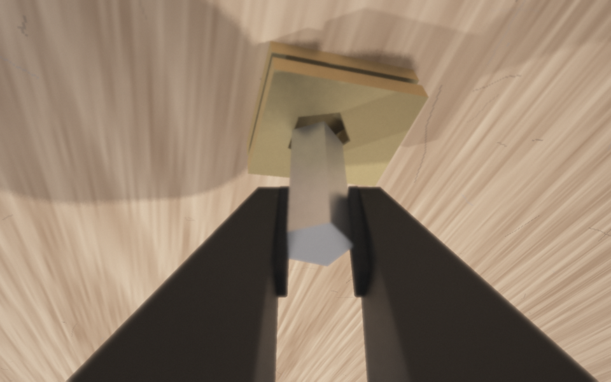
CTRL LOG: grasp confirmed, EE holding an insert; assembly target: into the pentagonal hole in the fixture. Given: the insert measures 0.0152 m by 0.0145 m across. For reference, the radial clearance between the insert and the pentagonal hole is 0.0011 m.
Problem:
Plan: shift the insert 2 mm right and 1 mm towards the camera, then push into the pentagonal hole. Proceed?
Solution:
Not yet. Tilt the insert's back end 6° right and 7° away from the camera, pivoting on its tip. Turn it 16° clockwise, as seen from its back end. Then make that move, and slide it straight in.
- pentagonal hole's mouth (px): (319, 136)
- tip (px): (314, 143)
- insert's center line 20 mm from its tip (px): (316, 191)
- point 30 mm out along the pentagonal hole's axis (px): (338, 219)
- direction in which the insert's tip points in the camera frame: [0.00, -0.69, 0.73]
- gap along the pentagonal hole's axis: 1 mm
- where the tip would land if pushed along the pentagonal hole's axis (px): (313, 140)
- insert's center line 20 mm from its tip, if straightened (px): (326, 196)
